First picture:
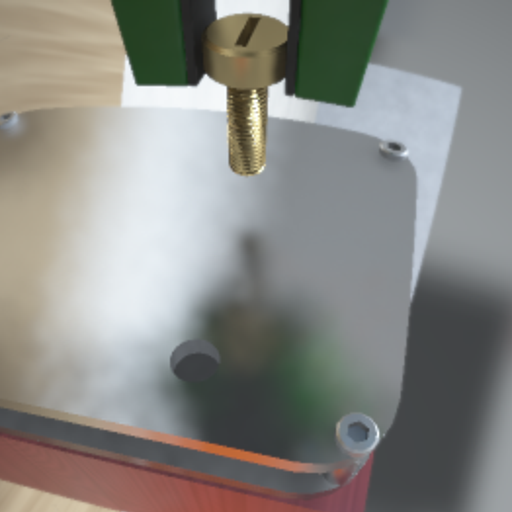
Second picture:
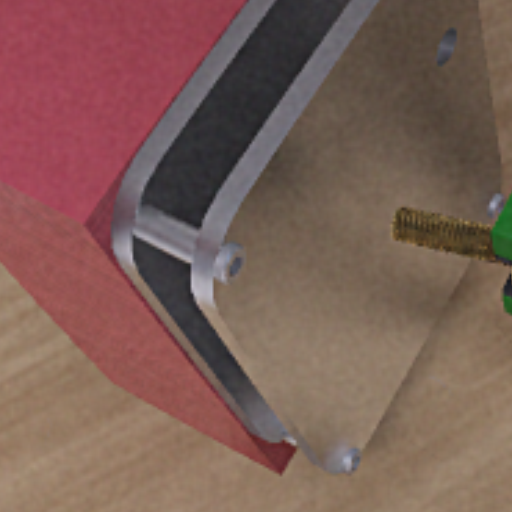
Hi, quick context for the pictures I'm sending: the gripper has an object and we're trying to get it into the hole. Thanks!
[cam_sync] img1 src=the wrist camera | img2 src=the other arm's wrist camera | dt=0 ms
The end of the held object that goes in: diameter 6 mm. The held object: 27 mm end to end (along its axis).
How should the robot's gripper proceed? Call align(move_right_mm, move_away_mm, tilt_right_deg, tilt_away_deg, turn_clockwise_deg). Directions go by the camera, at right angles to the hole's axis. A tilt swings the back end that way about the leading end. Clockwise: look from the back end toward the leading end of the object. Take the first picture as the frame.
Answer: align(-9.8, -32.5, 1, 10, 0)
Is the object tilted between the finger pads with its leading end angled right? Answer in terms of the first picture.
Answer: no
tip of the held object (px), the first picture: [247, 164]
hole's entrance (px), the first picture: [194, 360]
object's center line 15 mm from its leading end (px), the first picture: [247, 98]
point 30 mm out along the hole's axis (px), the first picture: [166, 202]
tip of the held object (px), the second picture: [397, 222]
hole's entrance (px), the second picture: [446, 47]
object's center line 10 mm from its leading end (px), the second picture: [455, 235]
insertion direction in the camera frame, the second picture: [-0.90, -0.35, 0.27]
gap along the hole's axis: 9.2 mm
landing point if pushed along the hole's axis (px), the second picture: [349, 201]
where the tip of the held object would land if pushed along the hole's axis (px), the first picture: [246, 204]
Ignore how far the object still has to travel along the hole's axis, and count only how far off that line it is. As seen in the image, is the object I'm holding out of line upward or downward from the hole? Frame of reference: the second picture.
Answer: downward
